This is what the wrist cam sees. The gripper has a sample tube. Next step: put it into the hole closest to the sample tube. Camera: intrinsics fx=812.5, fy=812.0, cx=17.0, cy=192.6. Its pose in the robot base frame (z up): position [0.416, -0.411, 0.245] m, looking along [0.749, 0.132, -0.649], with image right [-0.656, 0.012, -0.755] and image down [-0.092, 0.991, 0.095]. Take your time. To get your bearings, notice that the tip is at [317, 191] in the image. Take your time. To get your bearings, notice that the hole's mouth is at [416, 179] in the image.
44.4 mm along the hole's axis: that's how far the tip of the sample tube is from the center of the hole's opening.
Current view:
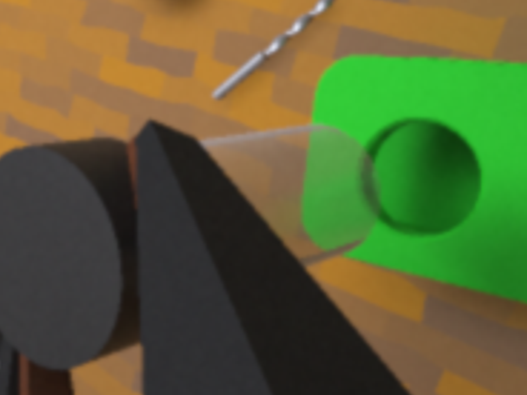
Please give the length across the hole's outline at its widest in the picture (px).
121 px
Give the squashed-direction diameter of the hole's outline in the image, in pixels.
115 px
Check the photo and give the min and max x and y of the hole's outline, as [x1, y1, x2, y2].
[359, 120, 479, 237]
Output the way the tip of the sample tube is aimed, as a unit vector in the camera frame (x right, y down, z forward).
[0.77, -0.13, 0.63]
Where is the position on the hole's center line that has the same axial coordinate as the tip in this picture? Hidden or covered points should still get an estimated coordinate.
[323, 197]
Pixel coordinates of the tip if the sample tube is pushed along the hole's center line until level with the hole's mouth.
[411, 174]
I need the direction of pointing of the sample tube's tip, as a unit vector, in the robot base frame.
[-0.02, -0.04, -1.00]
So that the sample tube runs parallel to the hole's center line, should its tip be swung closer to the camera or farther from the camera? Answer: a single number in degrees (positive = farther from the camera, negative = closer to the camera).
2
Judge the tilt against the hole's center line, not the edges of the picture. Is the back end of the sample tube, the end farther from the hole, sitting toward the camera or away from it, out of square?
Away from it
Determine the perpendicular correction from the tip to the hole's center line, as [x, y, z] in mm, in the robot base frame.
[-1.3, 1.2, 0.0]
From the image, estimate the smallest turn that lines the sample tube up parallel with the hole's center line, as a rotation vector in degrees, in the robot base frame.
[2, -1, 0]
